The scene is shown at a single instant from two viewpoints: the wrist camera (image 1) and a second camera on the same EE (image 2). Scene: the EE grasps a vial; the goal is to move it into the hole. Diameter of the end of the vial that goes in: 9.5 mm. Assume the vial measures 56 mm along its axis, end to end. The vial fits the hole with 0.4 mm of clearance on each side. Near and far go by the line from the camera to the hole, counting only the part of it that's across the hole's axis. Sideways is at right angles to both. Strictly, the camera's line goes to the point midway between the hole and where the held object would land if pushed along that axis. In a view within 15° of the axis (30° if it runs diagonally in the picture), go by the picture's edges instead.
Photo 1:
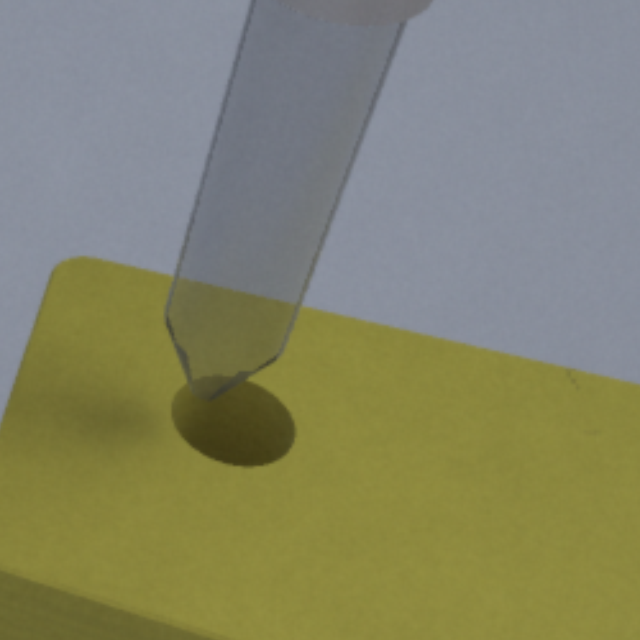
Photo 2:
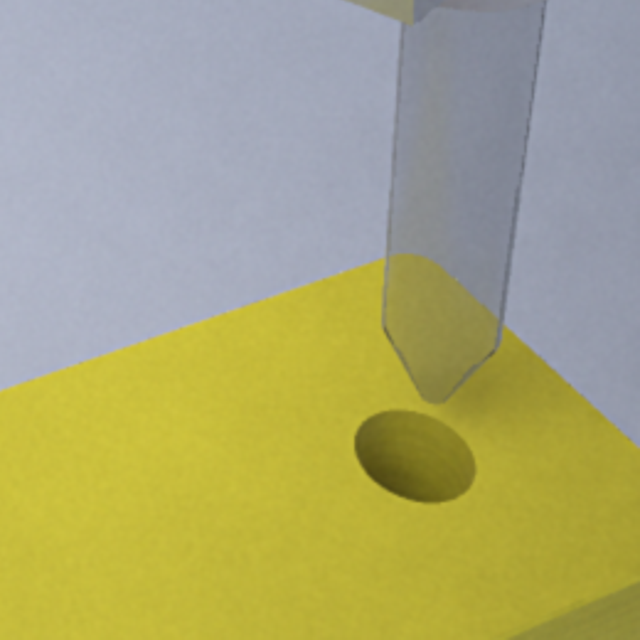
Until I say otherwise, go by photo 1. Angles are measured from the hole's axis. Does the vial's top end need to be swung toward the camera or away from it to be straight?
The top end needs to be swung away from the camera.
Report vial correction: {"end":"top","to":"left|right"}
{"end":"top","to":"left"}
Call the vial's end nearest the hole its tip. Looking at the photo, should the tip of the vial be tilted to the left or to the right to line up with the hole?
To the right.
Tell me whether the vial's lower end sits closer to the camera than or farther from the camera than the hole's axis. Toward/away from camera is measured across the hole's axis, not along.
closer
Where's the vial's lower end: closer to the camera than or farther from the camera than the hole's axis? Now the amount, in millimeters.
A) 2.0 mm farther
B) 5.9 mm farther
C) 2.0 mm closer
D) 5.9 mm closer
C
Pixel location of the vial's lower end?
(204, 389)
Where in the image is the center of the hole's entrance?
(232, 419)
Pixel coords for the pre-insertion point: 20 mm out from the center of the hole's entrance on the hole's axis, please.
(273, 249)
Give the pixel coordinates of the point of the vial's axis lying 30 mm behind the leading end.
(288, 128)
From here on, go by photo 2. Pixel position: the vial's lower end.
(433, 394)
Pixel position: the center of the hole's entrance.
(414, 454)
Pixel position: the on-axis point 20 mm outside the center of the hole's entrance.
(452, 297)
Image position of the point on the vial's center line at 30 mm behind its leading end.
(460, 126)
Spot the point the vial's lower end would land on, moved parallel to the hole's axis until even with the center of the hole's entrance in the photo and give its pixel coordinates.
(425, 429)
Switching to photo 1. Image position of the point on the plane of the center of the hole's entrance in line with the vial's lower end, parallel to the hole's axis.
(196, 426)
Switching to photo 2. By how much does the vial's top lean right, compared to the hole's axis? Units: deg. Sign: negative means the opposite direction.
-5.0
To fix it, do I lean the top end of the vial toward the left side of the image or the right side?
Right side
